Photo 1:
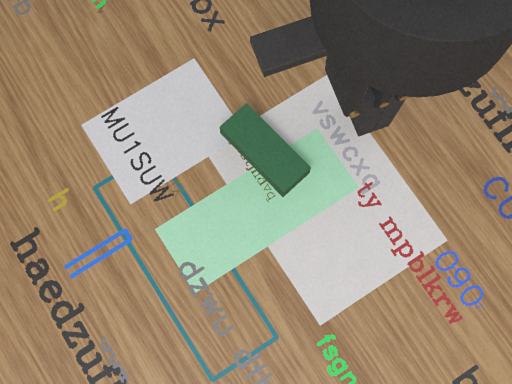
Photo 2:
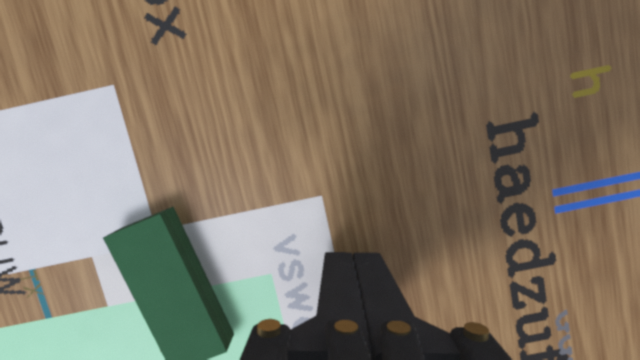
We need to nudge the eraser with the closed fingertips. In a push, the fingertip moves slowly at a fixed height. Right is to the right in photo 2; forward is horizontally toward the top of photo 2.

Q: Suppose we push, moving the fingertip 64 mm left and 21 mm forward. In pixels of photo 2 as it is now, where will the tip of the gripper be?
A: [156, 225]

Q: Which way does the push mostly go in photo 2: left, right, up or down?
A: left

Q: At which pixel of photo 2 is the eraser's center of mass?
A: [172, 288]

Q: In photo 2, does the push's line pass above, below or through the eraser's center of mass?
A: Above it

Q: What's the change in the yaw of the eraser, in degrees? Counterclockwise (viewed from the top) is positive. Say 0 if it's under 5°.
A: 32

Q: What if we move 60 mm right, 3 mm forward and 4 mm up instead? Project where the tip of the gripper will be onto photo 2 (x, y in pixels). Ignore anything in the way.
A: [543, 282]

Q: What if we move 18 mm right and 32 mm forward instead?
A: [408, 190]

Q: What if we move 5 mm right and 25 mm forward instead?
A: [369, 213]

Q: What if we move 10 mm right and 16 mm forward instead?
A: [381, 238]

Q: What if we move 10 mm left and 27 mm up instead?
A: [321, 330]
